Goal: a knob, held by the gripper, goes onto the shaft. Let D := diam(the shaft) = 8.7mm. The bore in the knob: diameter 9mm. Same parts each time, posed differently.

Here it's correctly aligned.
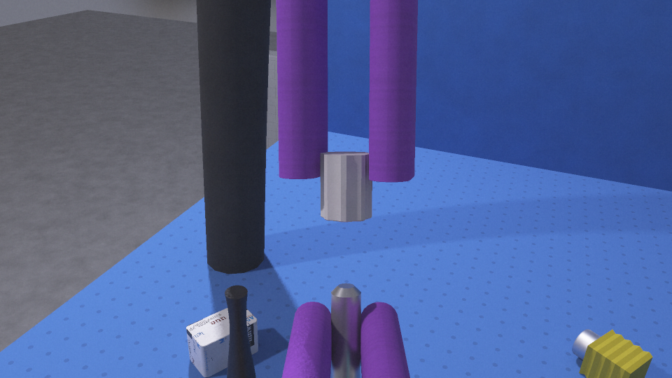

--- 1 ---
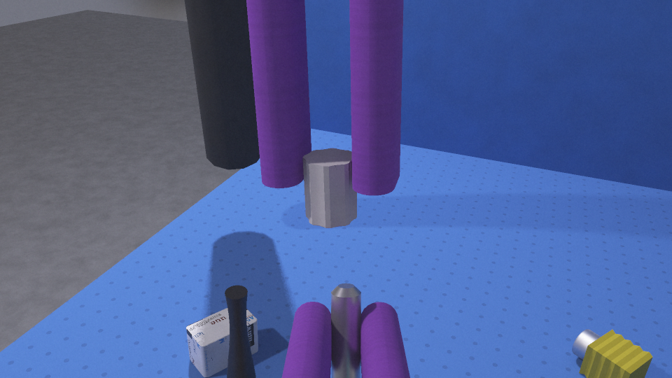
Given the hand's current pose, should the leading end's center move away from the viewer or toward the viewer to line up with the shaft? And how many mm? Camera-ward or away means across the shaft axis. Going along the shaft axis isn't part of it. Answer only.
0 mm
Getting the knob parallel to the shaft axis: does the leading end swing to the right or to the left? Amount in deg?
1° left
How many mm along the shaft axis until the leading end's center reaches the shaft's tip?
20 mm

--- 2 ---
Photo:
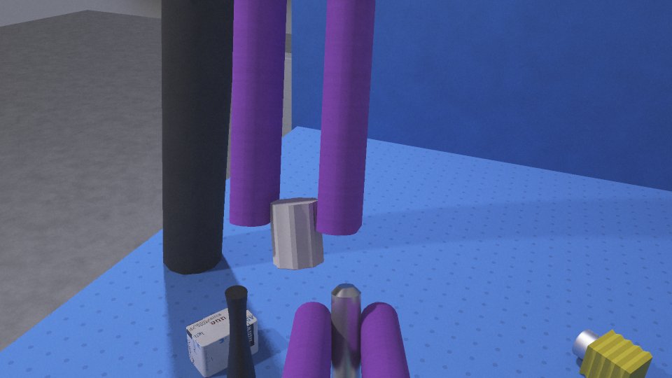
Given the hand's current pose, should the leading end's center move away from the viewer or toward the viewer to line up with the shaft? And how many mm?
1 mm toward
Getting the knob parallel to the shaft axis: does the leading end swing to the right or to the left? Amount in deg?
3° left
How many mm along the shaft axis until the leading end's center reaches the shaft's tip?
7 mm

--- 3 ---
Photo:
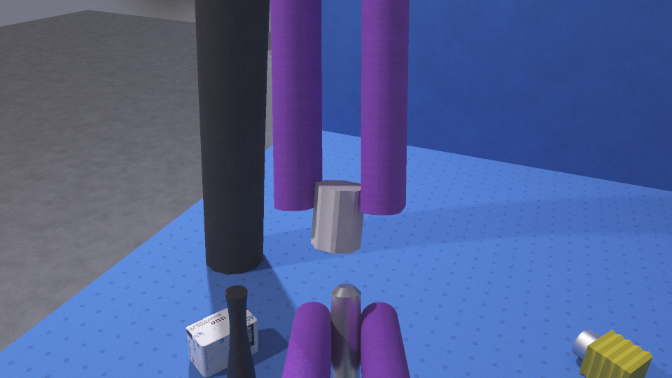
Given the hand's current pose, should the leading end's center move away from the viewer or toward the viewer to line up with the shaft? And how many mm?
3 mm toward
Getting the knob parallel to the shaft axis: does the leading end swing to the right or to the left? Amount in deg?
5° right
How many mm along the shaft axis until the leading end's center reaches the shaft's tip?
11 mm

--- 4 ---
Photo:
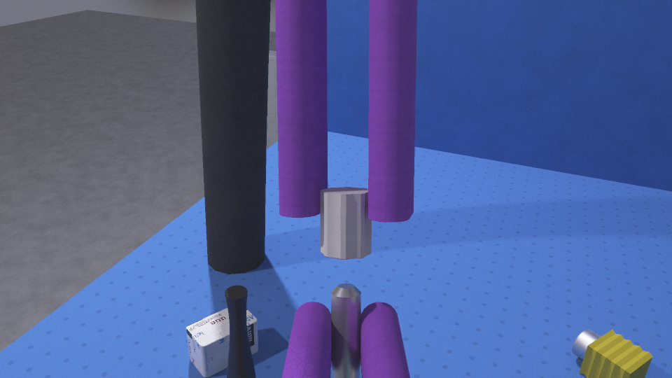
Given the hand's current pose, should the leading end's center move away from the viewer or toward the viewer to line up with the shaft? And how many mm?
0 mm
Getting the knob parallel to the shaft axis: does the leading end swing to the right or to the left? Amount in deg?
0°
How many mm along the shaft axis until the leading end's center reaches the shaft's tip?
10 mm

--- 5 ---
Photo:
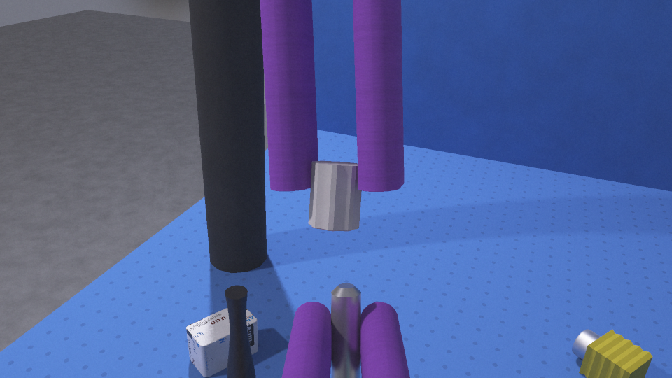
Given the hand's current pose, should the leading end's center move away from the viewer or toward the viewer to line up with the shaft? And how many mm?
1 mm toward
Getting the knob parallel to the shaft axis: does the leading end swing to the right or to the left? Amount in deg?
4° right
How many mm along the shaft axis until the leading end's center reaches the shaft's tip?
17 mm

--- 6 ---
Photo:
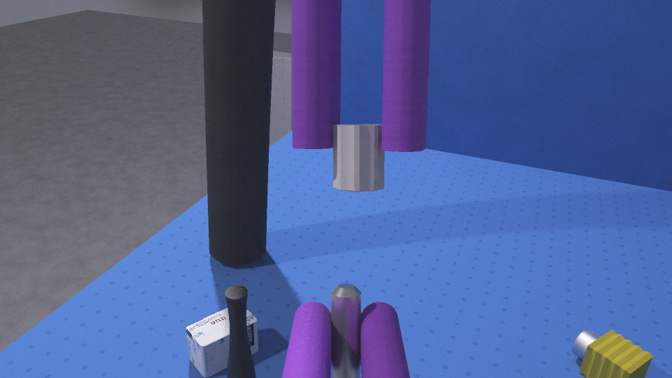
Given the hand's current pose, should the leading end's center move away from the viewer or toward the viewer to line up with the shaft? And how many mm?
3 mm toward
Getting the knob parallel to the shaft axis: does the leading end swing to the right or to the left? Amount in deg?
0°
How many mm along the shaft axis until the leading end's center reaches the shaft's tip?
28 mm

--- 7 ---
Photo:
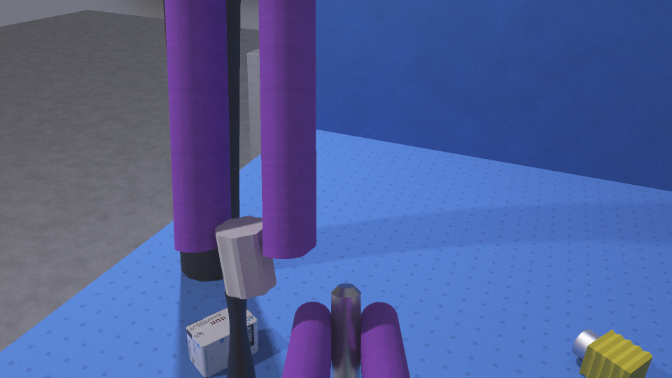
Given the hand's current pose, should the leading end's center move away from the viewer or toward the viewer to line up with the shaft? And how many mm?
3 mm away
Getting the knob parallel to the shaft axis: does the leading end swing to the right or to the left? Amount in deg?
6° left
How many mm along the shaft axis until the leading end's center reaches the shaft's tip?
2 mm
